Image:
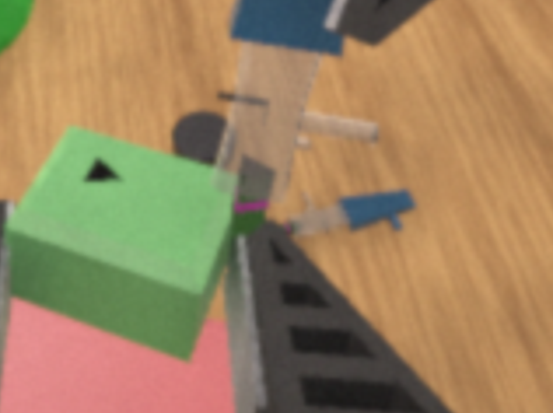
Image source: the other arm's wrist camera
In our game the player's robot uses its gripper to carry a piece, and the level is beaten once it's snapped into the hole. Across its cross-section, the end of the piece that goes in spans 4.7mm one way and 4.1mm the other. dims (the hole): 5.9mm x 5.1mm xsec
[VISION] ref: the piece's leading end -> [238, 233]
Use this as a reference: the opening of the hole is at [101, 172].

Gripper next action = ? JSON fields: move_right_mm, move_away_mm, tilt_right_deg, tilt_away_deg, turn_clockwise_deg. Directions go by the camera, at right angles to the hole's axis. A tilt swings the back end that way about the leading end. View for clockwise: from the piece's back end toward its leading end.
{"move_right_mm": -18.7, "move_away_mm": 9.1, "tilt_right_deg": -3, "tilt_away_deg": -10, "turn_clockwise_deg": 13}
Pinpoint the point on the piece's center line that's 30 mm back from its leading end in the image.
[287, 20]
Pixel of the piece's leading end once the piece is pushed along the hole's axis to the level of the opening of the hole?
[236, 242]
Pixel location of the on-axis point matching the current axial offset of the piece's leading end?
[101, 163]
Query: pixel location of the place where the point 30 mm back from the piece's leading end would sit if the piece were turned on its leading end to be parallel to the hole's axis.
[274, 41]
